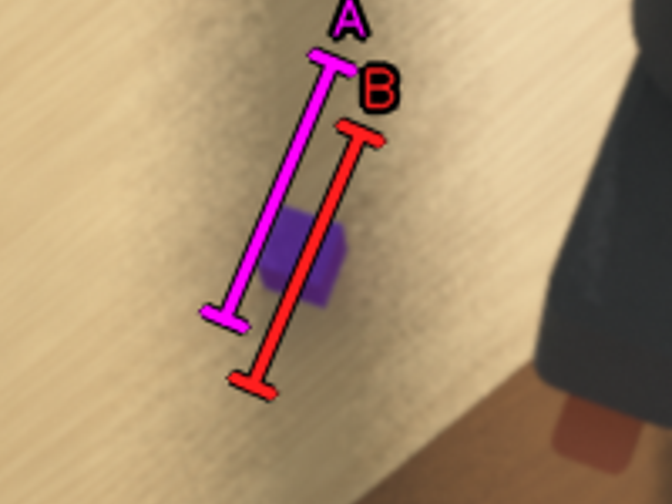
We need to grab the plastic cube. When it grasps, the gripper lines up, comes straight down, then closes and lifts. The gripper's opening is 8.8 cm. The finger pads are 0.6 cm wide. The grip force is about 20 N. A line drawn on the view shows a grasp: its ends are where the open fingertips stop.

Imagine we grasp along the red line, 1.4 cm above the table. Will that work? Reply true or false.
true
